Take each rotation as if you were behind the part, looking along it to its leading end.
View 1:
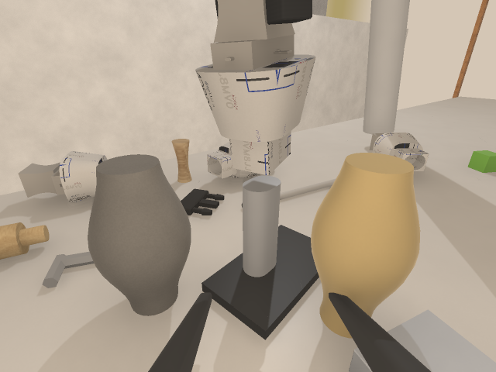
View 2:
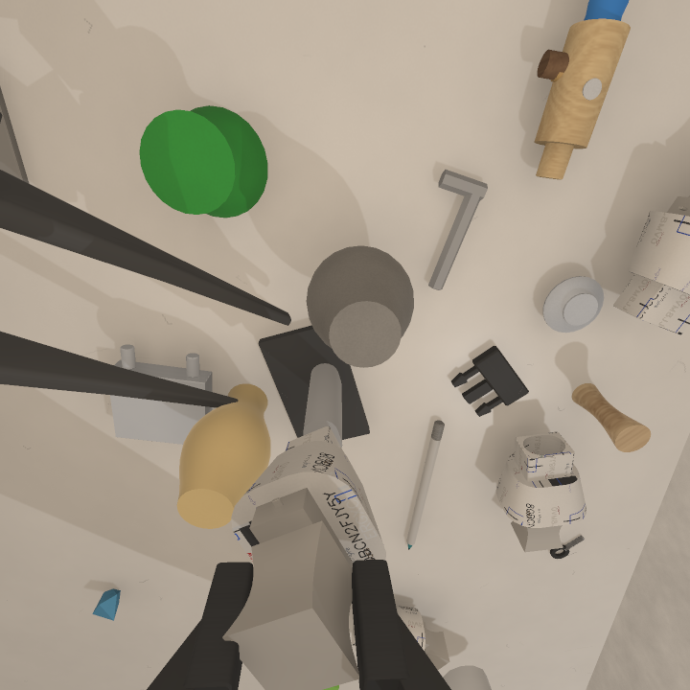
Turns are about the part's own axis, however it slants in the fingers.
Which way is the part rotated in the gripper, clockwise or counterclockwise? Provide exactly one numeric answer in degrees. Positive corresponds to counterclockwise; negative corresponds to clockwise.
29
